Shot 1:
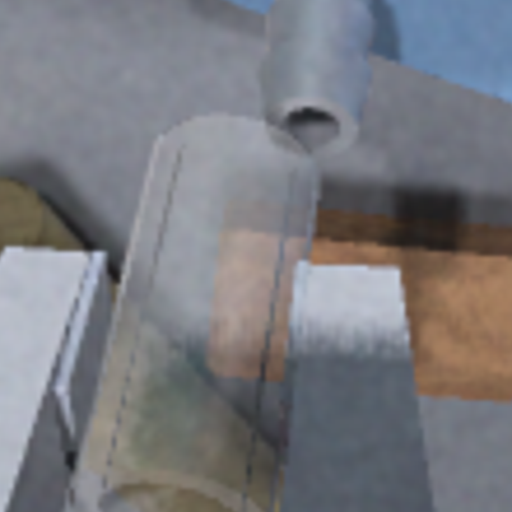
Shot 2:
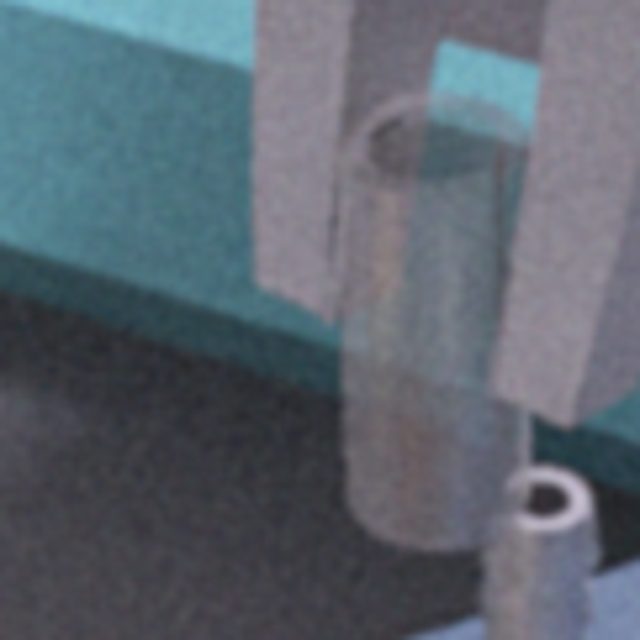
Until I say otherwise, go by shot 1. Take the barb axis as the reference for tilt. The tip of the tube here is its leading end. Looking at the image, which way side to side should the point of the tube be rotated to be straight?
Left
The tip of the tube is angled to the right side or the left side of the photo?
It is angled to the right side.
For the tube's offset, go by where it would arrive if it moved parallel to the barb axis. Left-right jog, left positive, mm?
-5 mm
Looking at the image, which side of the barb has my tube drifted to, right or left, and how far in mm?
Left, 5 mm
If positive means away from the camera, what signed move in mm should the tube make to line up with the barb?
-6 mm
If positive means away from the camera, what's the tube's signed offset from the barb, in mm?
+6 mm
